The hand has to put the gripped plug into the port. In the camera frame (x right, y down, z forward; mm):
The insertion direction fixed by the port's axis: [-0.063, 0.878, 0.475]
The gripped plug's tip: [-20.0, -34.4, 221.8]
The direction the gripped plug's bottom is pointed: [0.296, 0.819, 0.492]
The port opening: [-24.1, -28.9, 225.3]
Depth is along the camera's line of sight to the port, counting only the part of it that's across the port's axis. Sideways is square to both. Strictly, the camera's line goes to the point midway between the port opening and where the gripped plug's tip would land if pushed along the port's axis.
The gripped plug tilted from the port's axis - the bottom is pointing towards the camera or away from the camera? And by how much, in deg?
Away, 1°

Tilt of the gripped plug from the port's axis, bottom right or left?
Right

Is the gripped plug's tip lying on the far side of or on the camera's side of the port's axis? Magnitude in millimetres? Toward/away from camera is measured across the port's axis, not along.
Camera's side, 1 mm

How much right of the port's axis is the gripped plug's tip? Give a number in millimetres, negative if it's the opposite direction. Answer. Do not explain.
+4
